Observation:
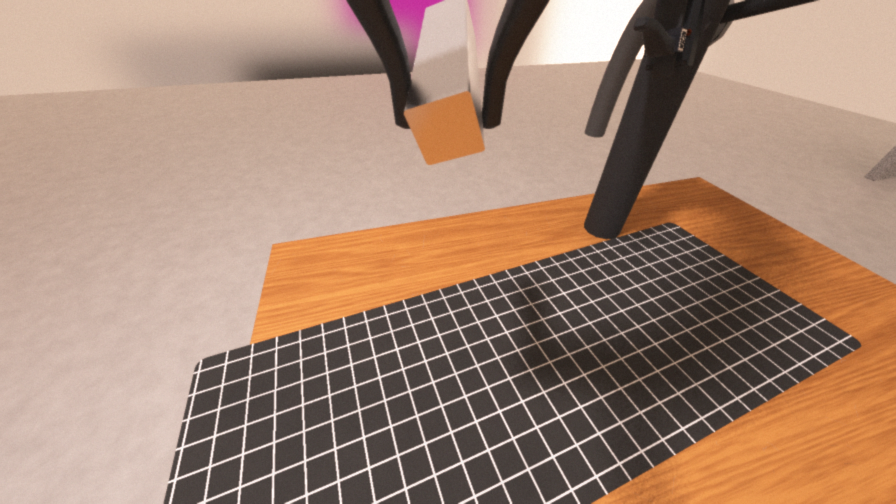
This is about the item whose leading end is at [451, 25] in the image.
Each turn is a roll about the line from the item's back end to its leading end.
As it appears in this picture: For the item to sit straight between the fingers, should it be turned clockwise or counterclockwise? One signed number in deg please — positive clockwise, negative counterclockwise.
18.0
